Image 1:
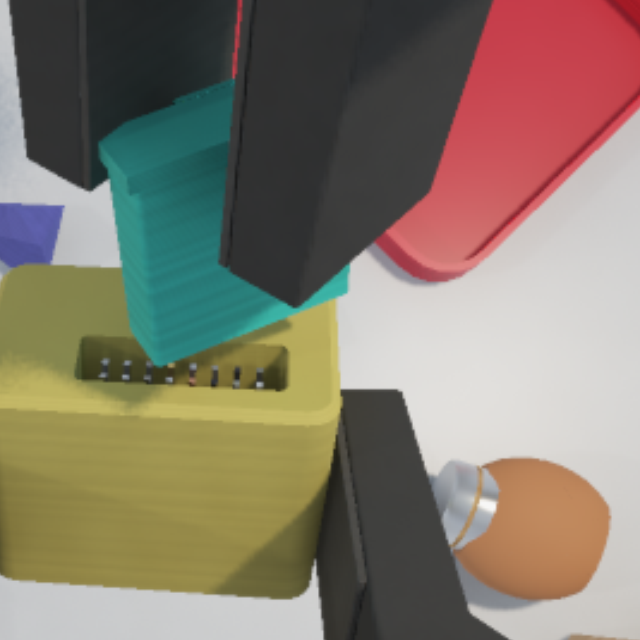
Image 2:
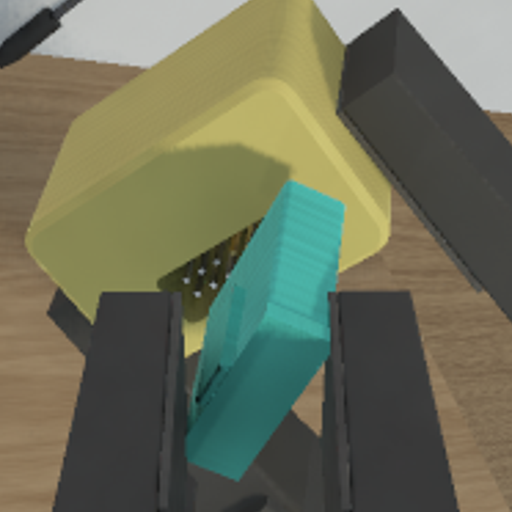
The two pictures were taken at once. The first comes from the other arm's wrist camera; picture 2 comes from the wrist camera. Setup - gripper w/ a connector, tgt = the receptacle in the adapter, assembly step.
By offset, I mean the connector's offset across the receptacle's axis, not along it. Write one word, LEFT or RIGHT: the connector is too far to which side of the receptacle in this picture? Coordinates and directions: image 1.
RIGHT
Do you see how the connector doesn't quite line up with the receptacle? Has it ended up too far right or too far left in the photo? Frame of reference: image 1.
It's ended up too far right.
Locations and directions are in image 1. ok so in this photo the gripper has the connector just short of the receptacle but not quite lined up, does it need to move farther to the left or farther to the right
farther to the left
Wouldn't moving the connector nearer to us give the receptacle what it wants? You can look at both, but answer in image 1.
Yes
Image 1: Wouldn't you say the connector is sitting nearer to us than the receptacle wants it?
No
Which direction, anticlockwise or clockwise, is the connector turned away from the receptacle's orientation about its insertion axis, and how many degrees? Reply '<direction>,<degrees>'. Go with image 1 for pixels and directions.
anticlockwise,29
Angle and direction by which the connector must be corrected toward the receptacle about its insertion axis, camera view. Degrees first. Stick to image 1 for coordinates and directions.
29° clockwise
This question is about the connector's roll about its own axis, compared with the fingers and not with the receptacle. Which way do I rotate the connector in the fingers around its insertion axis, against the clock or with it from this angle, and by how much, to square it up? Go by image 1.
Against the clock, 25°
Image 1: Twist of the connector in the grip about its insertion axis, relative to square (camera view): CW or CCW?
CW
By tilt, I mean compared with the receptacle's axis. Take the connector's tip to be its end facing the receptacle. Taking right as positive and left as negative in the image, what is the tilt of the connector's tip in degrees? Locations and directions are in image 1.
6°
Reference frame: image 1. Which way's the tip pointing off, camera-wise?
Away from the camera.
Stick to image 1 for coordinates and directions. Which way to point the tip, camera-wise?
Toward the camera.
